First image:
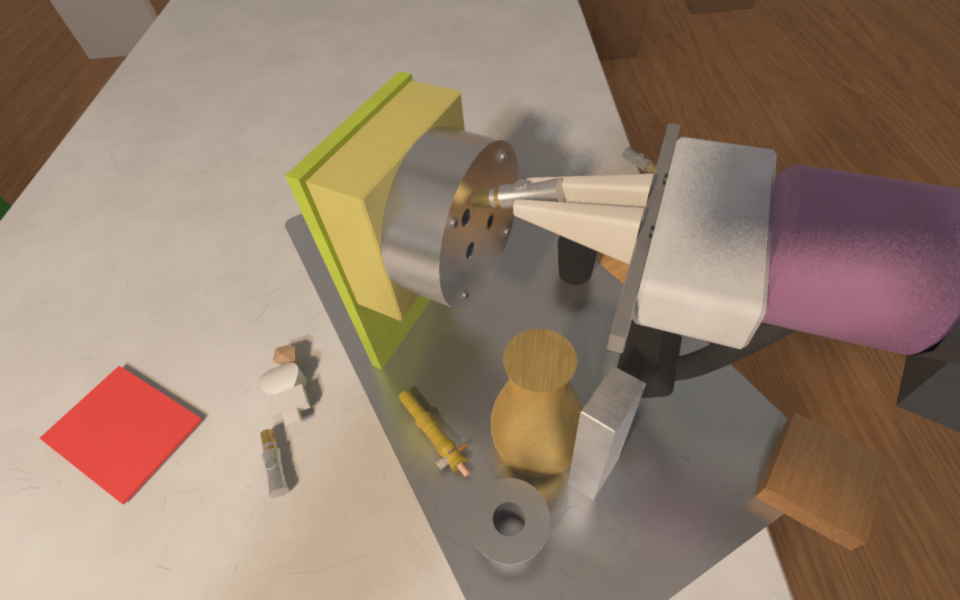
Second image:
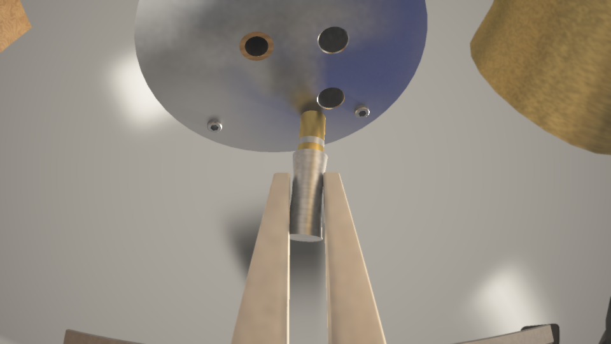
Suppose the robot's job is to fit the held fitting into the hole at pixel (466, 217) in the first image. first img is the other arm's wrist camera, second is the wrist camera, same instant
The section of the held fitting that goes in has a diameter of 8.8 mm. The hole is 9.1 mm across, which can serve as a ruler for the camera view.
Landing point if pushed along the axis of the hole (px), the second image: (312, 113)
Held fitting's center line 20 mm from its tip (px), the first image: (512, 195)
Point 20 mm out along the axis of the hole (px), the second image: (341, 140)
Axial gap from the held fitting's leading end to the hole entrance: 0.0015 m

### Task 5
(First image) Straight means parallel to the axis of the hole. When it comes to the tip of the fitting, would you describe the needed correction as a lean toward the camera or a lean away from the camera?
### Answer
Toward
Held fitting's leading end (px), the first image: (474, 199)

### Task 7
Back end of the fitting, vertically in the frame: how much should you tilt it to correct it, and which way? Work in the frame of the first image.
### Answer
20°, down

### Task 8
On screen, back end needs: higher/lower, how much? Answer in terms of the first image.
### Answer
Lower, 20°
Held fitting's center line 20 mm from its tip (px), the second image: (309, 169)
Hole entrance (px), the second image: (331, 98)
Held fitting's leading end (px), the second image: (313, 116)
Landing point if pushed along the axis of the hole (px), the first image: (471, 199)
